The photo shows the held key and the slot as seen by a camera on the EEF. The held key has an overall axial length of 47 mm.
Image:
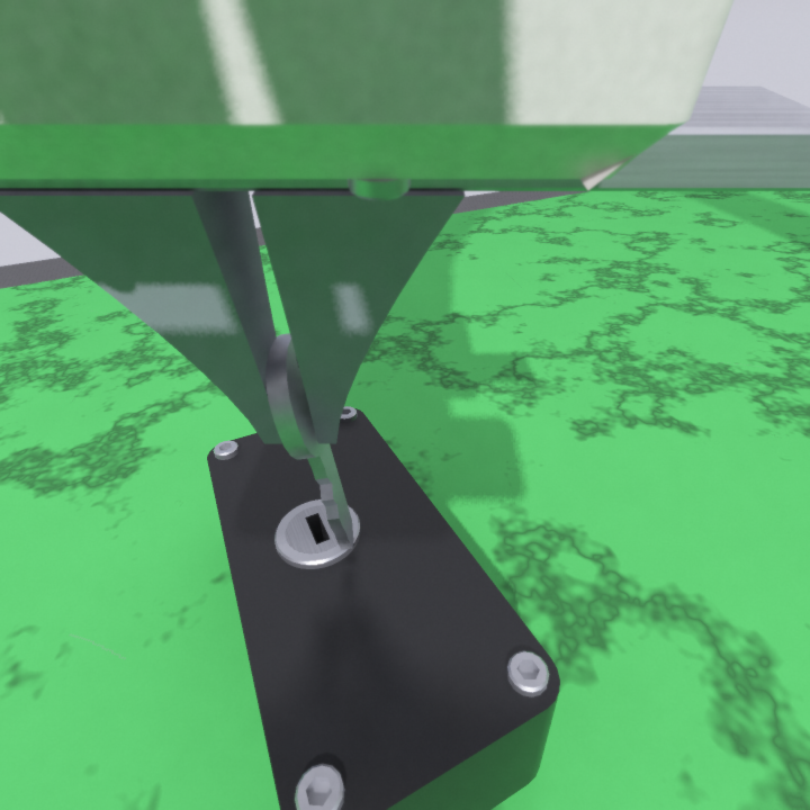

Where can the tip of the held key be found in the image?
(347, 544)

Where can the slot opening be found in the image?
(317, 528)

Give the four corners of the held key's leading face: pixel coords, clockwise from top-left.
(342, 541), (353, 540), (352, 548), (341, 549)

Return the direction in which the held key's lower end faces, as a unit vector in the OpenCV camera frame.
[0.18, 0.88, 0.44]

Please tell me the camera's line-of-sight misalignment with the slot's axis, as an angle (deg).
44°

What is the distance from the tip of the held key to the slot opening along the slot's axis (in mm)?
0.5 mm

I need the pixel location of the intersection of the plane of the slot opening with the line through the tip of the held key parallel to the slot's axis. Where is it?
(347, 546)

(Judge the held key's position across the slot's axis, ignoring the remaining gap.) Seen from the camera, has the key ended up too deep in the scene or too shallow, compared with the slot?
Too shallow

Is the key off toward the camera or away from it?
toward

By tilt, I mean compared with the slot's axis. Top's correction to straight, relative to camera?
8° toward the camera.

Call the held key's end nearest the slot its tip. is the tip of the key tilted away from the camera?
no

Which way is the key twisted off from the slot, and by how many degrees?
Clockwise, 26°

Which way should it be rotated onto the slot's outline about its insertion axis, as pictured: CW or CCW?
CCW

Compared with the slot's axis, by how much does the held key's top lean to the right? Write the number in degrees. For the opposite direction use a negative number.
-6

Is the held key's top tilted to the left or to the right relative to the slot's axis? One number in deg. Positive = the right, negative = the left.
-6

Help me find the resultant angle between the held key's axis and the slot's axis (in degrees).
10°
